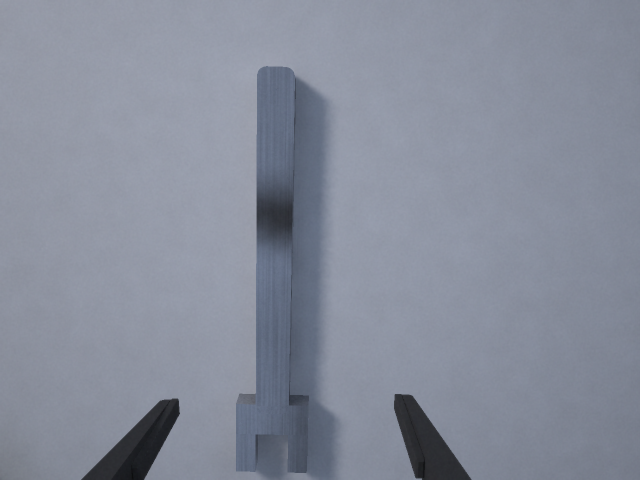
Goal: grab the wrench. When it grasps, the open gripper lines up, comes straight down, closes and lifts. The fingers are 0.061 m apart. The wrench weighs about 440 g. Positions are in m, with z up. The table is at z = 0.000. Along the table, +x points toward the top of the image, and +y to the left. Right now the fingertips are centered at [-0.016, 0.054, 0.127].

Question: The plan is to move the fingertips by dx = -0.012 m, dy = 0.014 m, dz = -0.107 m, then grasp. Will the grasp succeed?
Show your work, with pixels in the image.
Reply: Open fingertips: [218, 314] and [332, 312]
Their height above the table: 0.020 m
Way in: clear.
Between the pads: nothing. They close 0.009 m short of it.
Answer: No
